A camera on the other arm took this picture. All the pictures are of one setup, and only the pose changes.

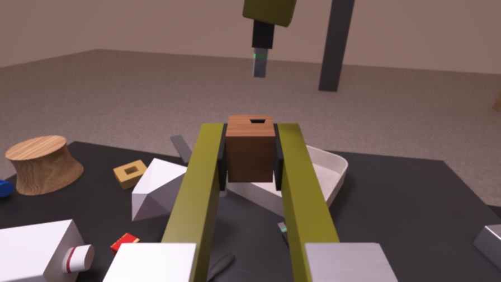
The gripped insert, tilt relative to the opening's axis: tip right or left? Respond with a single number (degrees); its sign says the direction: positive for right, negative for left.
-4
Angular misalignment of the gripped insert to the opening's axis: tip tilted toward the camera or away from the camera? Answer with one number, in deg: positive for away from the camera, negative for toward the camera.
-7
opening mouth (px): (257, 121)
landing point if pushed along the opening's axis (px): (258, 118)
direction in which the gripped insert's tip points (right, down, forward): [-0.08, 0.92, 0.39]

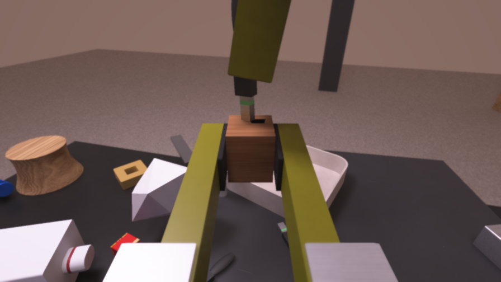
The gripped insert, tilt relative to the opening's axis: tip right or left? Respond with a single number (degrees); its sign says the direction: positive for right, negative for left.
3
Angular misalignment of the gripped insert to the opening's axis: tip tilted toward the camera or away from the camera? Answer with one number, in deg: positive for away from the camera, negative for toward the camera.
-3
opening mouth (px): (257, 121)
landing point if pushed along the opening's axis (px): (247, 121)
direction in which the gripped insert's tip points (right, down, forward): [0.05, 0.90, 0.44]

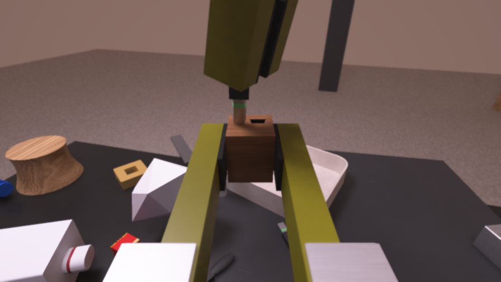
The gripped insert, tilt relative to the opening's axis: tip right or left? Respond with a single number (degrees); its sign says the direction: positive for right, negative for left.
-2
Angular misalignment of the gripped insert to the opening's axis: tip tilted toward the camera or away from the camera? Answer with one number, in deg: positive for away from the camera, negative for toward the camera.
3
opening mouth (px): (257, 121)
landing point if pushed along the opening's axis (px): (239, 123)
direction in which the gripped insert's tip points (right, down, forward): [-0.03, 0.84, 0.54]

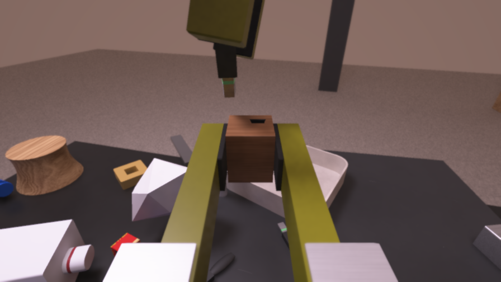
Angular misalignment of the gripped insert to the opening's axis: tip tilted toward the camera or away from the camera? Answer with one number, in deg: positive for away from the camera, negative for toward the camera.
20
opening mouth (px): (257, 121)
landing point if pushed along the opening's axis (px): (230, 113)
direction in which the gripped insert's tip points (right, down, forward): [0.00, 0.65, 0.76]

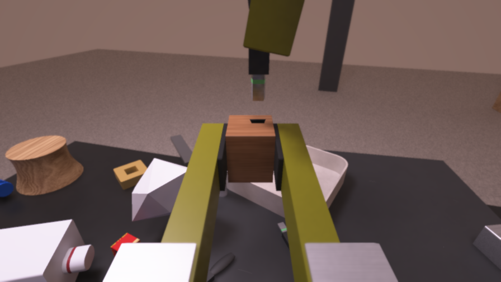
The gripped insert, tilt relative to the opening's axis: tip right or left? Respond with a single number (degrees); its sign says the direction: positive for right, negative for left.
0
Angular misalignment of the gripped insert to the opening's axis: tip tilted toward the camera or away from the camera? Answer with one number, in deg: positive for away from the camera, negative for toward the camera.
0
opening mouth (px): (257, 121)
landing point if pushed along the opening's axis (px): (257, 121)
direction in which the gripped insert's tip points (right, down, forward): [0.00, 0.87, 0.49]

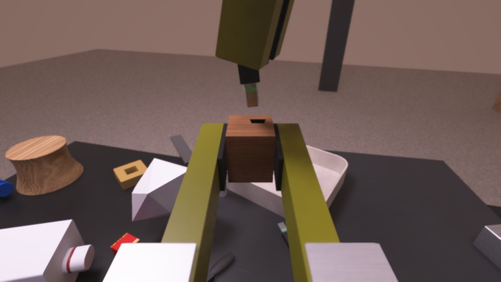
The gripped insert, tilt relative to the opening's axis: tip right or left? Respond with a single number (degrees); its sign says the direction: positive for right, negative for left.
6
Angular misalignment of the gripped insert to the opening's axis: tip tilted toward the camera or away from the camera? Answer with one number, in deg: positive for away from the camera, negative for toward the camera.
7
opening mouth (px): (257, 121)
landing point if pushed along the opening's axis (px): (252, 119)
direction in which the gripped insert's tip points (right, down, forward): [0.11, 0.80, 0.59]

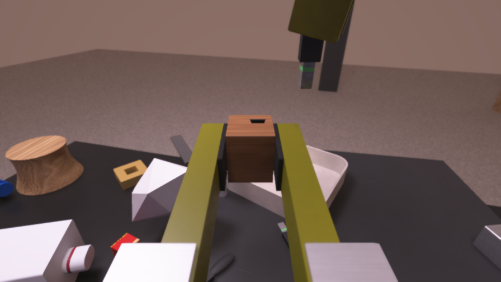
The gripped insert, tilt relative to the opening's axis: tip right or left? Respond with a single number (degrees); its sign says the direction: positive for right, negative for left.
-1
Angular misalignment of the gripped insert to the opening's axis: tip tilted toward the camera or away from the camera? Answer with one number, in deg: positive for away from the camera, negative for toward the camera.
5
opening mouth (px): (257, 121)
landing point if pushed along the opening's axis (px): (301, 120)
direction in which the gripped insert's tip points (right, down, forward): [0.00, 0.82, 0.57]

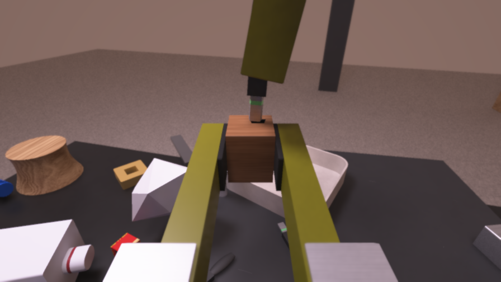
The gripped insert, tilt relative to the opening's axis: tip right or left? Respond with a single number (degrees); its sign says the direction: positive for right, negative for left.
-3
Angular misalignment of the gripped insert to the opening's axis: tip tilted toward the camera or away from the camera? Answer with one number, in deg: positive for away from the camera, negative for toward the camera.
-7
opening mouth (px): (257, 121)
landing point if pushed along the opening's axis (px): (254, 121)
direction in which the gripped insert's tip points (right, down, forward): [-0.06, 0.92, 0.39]
